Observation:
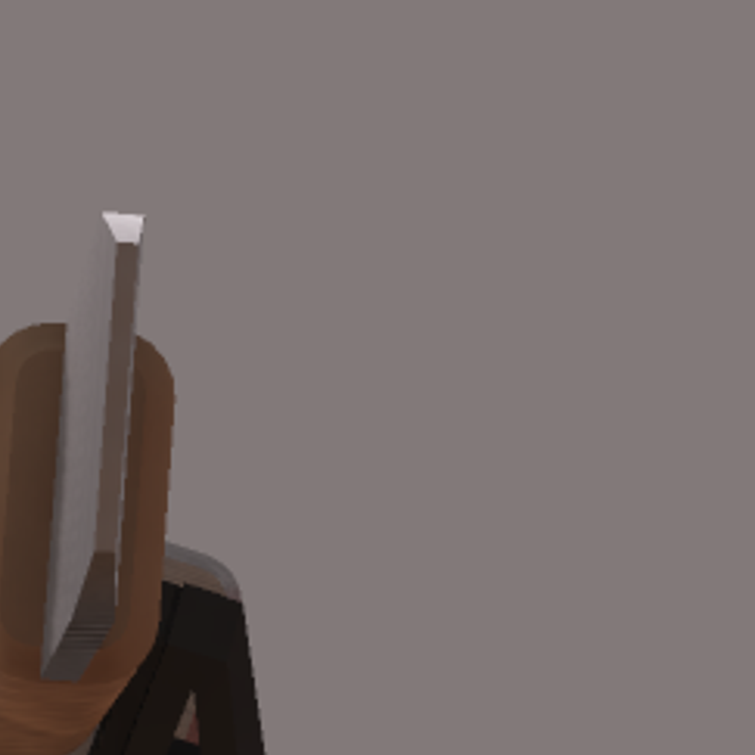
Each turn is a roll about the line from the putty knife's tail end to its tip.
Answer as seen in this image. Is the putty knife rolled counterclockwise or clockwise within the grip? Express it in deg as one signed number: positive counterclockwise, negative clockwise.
14
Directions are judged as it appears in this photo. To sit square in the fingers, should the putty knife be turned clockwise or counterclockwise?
clockwise
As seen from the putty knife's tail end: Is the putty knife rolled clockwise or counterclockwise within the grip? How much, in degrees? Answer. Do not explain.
clockwise, 14°
